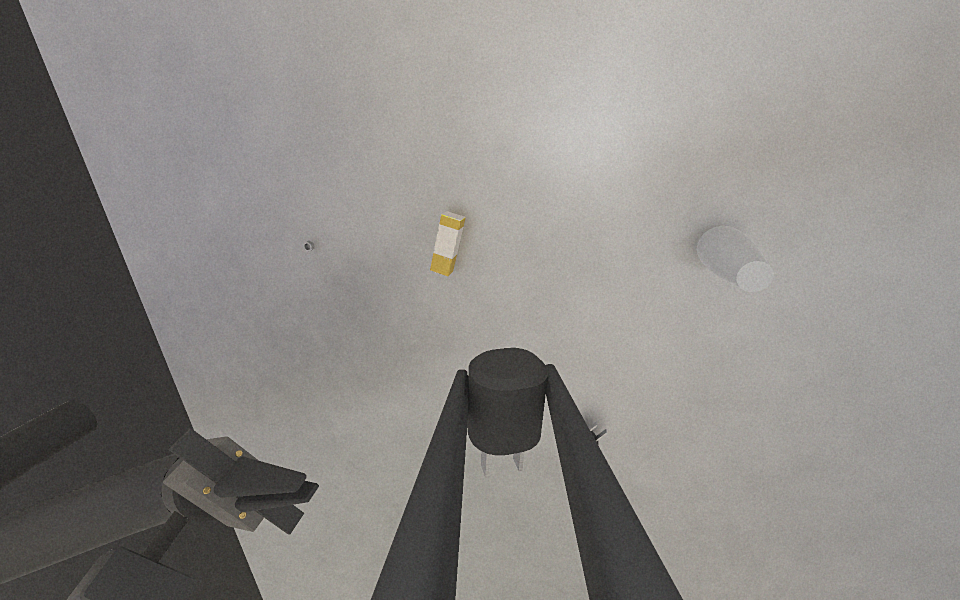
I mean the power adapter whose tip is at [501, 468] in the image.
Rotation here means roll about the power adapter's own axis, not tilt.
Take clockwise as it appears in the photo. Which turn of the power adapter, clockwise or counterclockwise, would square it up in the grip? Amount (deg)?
clockwise, 16°
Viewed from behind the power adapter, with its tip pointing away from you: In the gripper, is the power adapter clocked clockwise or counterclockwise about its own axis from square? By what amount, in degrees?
counterclockwise, 16°
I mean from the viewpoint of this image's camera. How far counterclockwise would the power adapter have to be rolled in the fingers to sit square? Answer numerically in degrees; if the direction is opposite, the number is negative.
-16
